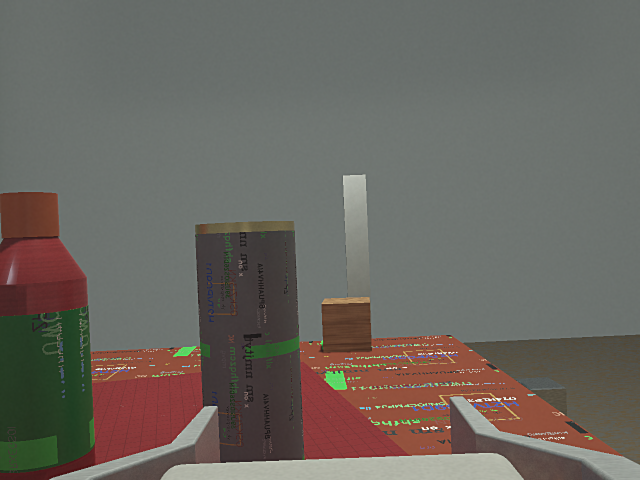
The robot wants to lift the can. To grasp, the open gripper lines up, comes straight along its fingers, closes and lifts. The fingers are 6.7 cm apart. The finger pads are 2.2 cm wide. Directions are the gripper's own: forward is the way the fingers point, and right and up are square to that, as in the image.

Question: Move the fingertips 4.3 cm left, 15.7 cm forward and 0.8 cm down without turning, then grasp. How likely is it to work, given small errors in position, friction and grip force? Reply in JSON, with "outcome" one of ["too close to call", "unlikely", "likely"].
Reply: {"outcome": "likely"}
